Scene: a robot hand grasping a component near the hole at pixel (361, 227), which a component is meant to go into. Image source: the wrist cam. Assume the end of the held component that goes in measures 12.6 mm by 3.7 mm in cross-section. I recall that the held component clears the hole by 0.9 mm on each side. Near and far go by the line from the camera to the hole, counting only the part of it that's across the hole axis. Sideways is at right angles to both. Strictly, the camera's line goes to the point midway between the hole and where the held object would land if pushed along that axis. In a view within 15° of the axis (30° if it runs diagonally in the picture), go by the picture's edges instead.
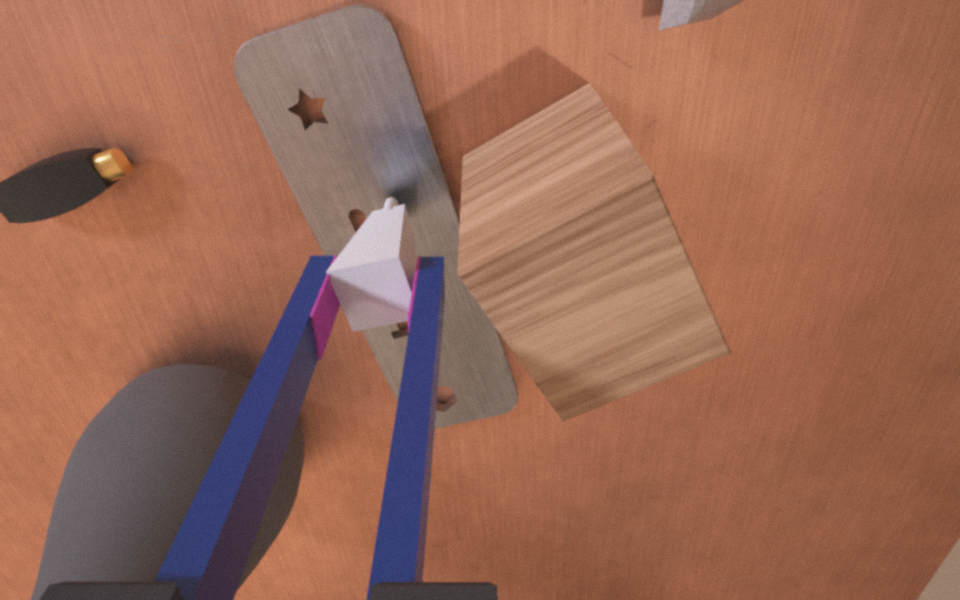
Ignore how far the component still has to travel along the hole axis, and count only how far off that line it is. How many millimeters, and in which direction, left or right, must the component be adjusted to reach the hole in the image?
9 mm, left

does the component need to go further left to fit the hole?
yes

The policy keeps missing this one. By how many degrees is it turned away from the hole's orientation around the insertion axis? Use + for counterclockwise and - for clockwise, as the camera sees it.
-3°

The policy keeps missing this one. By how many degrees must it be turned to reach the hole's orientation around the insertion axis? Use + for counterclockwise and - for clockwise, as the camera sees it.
3°

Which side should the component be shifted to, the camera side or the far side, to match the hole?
The far side, 11 mm.

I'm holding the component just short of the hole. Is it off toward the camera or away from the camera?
It's off toward the camera.

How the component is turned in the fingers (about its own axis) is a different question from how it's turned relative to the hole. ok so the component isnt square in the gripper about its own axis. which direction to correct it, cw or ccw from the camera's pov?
cw

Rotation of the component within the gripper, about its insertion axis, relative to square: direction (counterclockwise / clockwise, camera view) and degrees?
counterclockwise, 14°

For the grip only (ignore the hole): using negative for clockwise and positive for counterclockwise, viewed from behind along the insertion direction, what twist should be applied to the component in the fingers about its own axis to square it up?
-14°
